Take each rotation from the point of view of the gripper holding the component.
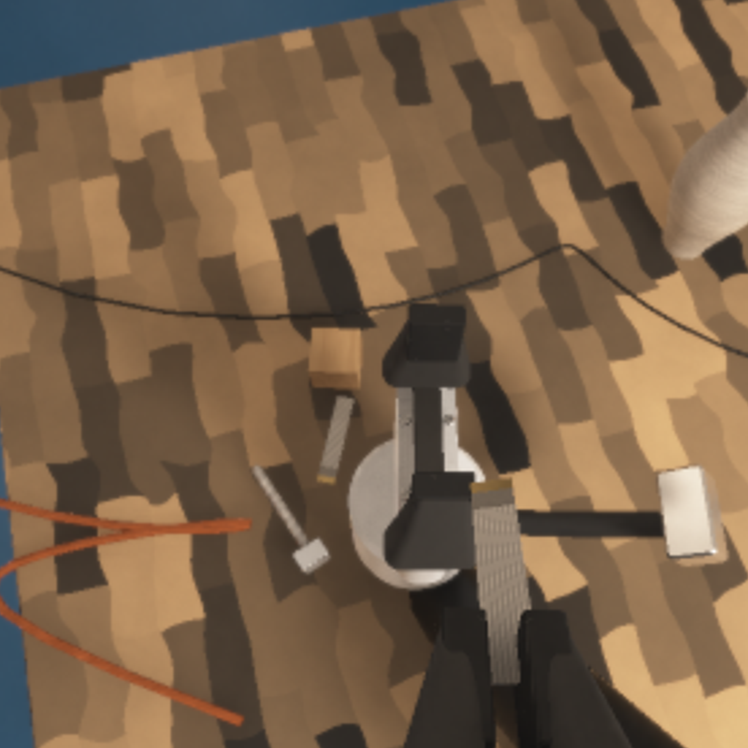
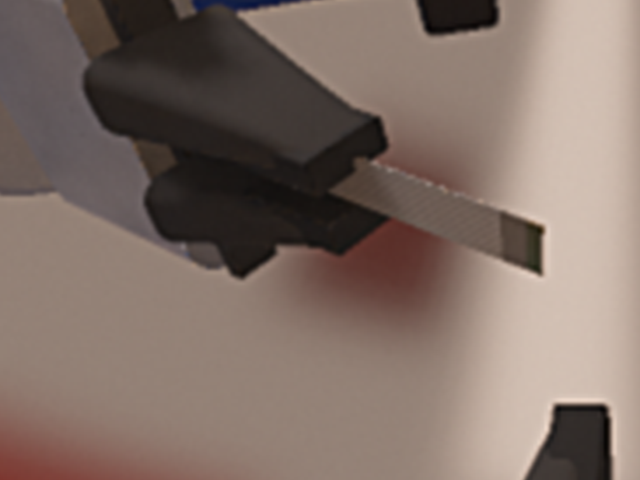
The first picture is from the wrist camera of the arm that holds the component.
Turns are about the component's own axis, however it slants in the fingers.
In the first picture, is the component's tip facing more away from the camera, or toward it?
Away

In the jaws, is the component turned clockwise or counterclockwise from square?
Counterclockwise

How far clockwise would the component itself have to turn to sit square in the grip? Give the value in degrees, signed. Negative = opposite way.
13
